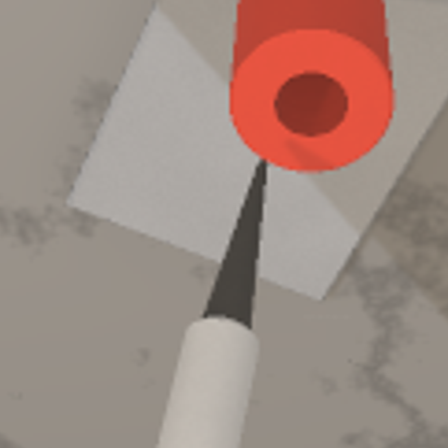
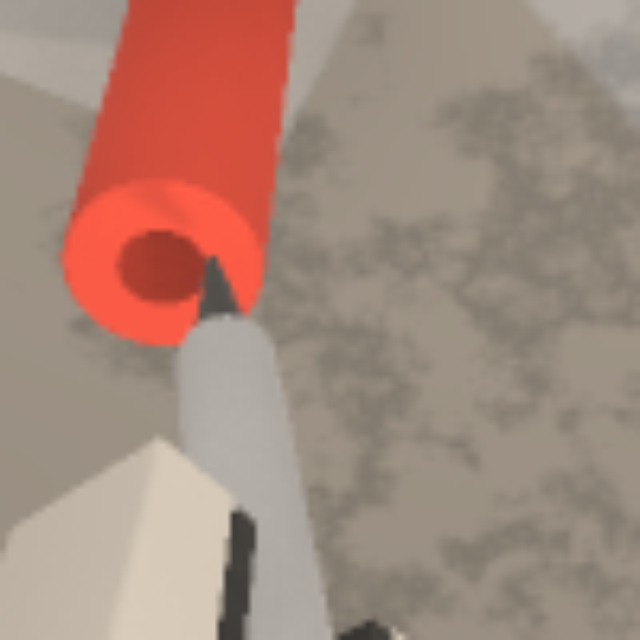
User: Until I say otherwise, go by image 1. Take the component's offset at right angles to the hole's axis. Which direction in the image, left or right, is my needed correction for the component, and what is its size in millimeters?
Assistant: Right, 5.6 mm
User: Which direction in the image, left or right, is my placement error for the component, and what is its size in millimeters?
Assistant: Left, 5.6 mm
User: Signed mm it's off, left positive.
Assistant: 5.6 mm
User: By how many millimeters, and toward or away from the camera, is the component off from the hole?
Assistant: 4.9 mm away from the camera.
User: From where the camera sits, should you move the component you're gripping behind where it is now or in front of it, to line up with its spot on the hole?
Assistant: In front
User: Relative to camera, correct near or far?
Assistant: Near
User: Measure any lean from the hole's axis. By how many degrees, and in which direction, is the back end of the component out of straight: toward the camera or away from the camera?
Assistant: 18°, away from the camera
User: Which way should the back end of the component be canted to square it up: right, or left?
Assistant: It should be canted right.
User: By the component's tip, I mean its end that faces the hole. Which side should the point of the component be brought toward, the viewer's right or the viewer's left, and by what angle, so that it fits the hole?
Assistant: The viewer's left, 8°
